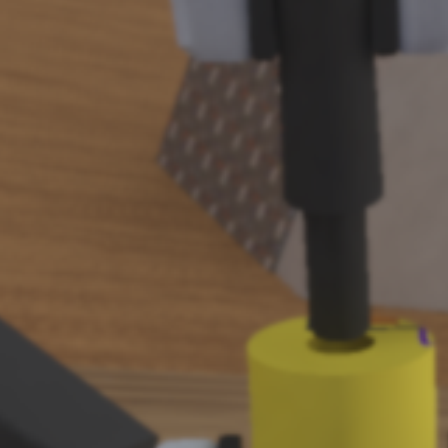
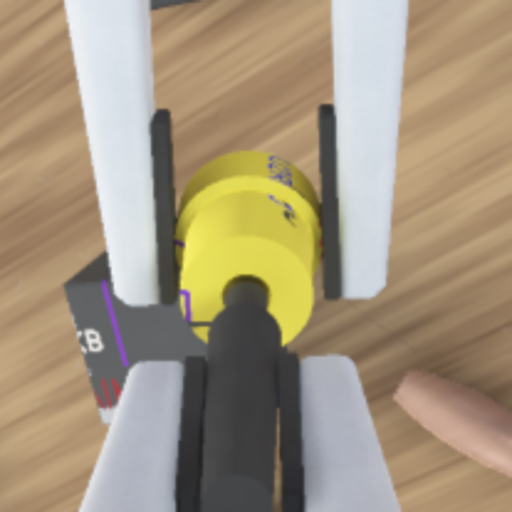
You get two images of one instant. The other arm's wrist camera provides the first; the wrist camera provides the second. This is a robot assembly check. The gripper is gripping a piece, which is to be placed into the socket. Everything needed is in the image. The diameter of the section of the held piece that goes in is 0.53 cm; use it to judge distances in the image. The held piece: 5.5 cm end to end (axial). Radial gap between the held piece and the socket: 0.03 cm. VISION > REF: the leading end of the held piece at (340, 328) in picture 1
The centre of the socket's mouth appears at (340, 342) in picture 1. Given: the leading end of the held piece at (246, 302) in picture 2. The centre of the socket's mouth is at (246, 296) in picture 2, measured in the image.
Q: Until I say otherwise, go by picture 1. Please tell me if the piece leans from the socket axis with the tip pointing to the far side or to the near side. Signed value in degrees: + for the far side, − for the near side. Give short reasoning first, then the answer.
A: If it were straight, the piece would be seen about 71° from end-on
It's seen about 63° from end-on
Its rear end leans 71 - 63 = 8° to the near side, so its tip points to the far side
So: 8
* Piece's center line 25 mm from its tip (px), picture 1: (326, 48)
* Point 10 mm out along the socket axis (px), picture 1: (336, 229)
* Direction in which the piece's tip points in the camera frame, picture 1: [0.04, 0.91, 0.41]
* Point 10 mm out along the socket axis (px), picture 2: (244, 336)
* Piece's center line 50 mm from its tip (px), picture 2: (238, 483)
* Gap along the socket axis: 1.3 mm
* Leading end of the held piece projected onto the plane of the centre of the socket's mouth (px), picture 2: (246, 297)
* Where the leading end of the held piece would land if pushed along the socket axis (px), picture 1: (340, 342)

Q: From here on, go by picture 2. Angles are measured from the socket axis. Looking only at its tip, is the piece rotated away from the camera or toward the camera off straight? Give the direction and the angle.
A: Away from the camera, 9°

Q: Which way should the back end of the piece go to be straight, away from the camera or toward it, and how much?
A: Away from the camera, 9 degrees.
